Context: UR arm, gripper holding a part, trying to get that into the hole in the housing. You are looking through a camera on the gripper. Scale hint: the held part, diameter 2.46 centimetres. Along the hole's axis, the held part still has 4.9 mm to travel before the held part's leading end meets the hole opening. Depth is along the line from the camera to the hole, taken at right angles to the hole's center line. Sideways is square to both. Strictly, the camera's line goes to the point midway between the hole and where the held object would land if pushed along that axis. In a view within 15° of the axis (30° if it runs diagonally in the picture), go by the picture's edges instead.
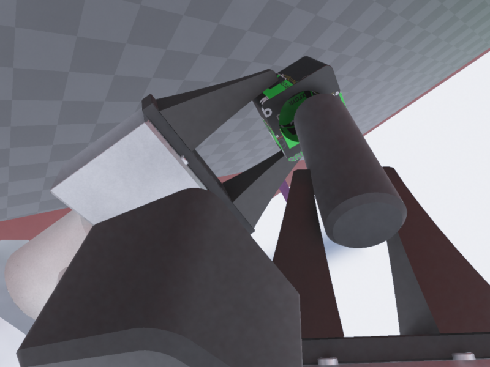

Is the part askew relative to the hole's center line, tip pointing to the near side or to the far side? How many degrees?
far side, 3 degrees
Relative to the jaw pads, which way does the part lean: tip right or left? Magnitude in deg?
0 degrees
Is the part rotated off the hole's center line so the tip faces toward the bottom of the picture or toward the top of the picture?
up
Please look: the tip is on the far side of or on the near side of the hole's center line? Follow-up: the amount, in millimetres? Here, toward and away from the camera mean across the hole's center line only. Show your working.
Tip at [319, 116], hole at [304, 117]
Gap along the axis ≈ 4.9 mm
Pushed straight in, it lands at [314, 112]
Its miss has a component of 5.1 px to the far side
Scale that way ≈ 1.76 px/mm
Offset = 5.1 / 1.76 = 2.9 mm
=> far side, 2.9 mm
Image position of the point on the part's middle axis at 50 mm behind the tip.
[348, 184]
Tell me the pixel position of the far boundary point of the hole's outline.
[321, 131]
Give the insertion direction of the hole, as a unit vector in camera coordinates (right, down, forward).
[-0.21, -0.51, 0.83]
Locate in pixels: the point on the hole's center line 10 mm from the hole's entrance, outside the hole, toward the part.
[312, 124]
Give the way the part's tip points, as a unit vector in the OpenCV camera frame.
[-0.02, -0.64, 0.76]
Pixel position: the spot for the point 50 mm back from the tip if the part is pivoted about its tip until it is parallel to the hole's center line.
[379, 164]
